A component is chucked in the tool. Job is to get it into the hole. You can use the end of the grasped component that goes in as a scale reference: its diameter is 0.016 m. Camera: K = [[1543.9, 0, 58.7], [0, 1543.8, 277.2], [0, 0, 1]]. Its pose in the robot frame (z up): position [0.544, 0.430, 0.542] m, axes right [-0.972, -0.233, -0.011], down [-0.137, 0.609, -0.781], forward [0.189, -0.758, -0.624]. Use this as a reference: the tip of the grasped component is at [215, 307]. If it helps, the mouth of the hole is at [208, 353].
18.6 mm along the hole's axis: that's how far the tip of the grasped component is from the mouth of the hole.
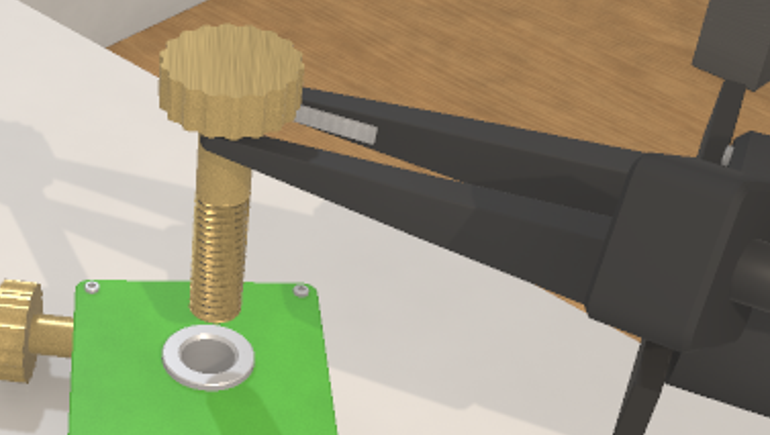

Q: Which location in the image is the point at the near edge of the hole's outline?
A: [207, 371]

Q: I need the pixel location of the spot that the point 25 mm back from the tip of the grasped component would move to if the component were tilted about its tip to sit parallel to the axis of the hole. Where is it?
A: [219, 241]

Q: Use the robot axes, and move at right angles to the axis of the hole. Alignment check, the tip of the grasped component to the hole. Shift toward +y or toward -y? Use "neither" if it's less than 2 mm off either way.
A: neither

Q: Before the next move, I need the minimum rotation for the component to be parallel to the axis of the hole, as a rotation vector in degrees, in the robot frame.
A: [0, 0, 0]

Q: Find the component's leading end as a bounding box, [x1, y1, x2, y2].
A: [191, 292, 239, 323]

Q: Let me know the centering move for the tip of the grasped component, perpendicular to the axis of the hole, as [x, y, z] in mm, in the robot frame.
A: [1.1, 0.0, 0.0]

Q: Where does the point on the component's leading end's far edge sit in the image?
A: [216, 292]

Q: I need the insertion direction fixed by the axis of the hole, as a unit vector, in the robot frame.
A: [0.00, 0.00, -1.00]

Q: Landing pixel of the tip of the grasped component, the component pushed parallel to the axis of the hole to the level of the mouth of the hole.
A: [212, 354]

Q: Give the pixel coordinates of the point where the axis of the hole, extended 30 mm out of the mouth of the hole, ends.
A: [213, 277]

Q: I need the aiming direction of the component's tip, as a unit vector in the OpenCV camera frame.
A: [0.01, 0.78, 0.62]
